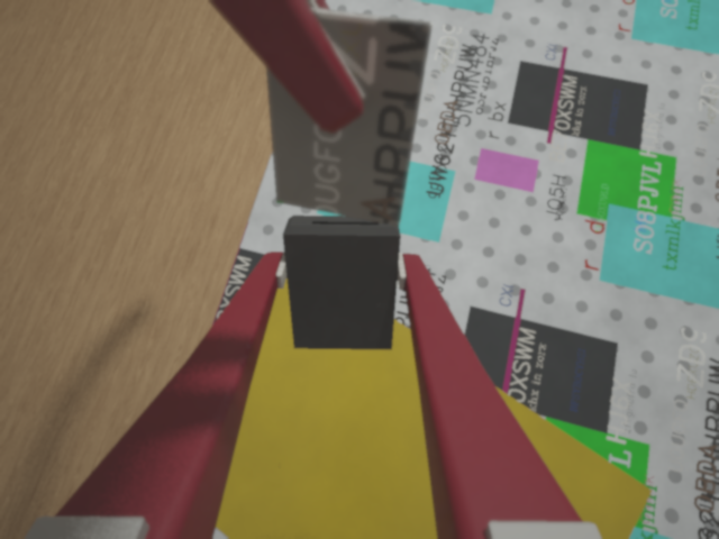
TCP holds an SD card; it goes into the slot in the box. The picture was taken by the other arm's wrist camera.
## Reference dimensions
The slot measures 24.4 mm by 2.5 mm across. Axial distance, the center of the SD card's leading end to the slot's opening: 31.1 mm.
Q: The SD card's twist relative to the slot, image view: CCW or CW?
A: CW
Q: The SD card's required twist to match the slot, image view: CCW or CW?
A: CCW
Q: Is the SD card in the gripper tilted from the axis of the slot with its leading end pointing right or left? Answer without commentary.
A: left
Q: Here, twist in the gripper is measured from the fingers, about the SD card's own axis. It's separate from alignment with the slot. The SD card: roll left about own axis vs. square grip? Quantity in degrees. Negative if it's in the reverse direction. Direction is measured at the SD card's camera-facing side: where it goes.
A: 13
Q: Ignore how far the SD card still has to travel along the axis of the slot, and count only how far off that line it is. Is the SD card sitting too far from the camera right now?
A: No
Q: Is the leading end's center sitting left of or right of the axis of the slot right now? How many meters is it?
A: 0.0019 m left
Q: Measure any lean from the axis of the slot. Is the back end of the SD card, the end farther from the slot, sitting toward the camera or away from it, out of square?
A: Toward the camera
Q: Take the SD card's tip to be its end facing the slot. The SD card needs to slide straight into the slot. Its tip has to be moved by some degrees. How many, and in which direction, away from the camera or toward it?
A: 8 degrees, toward the camera.
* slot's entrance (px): (345, 223)
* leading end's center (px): (337, 212)
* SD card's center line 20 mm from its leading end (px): (342, 103)
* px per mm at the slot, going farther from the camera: 1.2
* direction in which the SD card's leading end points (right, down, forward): [-0.07, 0.76, 0.64]
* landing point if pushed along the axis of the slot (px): (339, 336)
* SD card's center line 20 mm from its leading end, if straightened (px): (335, 98)
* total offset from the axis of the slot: 0.0612 m
